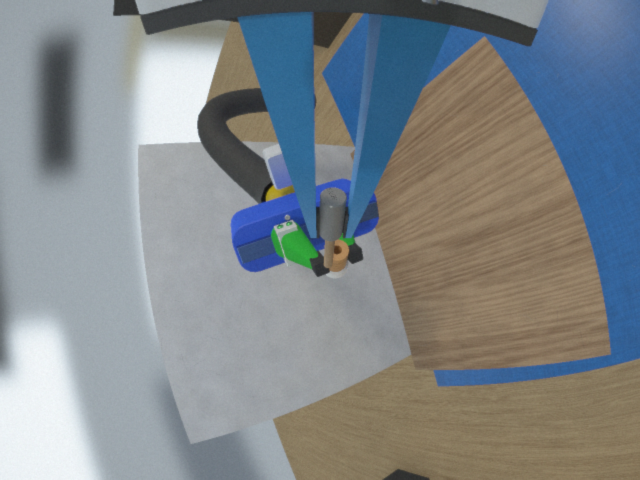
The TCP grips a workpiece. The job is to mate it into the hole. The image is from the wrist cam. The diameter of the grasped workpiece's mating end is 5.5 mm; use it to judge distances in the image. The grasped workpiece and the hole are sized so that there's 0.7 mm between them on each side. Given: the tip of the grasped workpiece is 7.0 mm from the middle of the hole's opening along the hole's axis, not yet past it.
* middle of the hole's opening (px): [336, 249]
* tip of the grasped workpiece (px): [328, 264]
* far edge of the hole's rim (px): [337, 245]
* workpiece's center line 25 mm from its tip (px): [329, 242]
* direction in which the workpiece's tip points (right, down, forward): [-0.01, 0.56, 0.83]
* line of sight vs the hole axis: 28°
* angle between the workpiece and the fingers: 6°
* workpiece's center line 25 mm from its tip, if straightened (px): [329, 244]
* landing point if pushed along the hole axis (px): [327, 268]
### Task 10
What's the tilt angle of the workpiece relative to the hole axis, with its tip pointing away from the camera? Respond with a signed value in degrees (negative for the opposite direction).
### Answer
-3
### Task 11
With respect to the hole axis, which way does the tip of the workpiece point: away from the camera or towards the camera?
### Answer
towards
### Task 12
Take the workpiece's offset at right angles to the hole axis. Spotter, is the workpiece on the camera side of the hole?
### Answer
Yes
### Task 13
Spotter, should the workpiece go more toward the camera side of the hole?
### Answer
No
